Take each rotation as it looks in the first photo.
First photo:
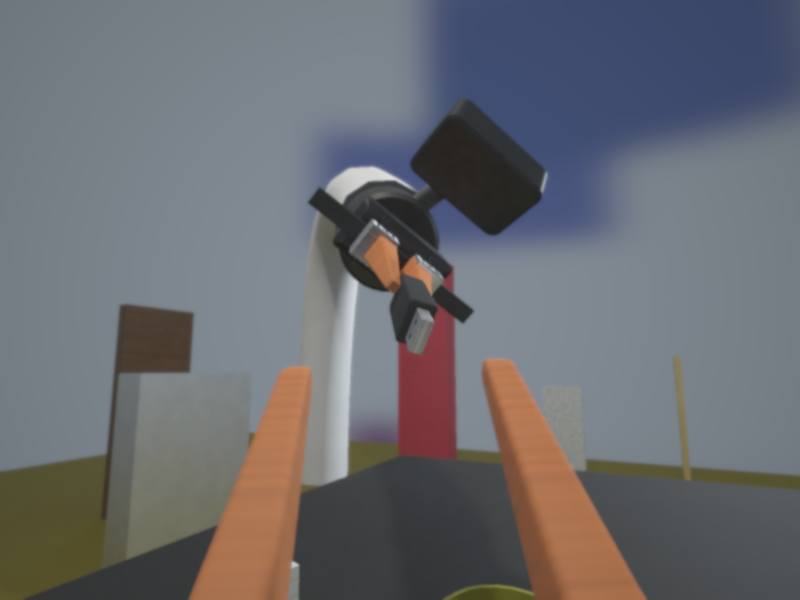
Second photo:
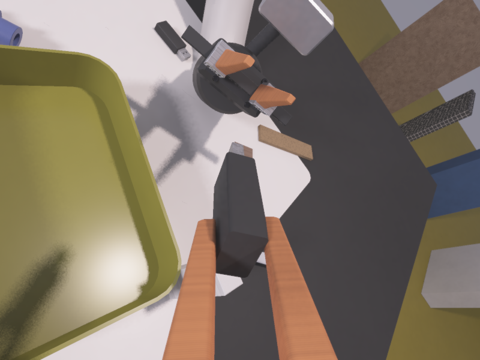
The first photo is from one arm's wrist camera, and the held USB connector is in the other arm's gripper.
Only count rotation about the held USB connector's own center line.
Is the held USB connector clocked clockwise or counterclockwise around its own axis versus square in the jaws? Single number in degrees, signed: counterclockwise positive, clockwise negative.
19
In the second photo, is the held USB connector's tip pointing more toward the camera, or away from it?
Away
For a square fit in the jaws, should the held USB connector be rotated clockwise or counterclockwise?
Clockwise
